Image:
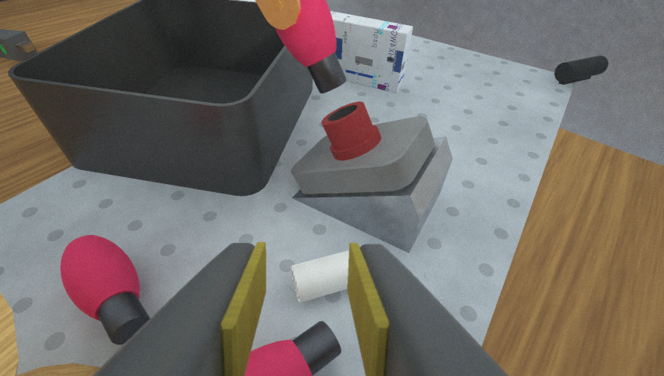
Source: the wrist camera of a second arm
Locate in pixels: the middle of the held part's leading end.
[333, 86]
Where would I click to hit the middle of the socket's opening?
[342, 112]
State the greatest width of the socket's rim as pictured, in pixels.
33
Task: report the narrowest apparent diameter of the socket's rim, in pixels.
9
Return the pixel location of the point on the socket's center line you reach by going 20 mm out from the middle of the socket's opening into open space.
[327, 79]
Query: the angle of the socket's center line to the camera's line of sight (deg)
74.8
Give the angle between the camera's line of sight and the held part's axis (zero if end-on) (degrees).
80.7
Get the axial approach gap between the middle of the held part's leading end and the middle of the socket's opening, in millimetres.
16
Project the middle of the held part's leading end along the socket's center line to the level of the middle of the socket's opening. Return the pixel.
[344, 113]
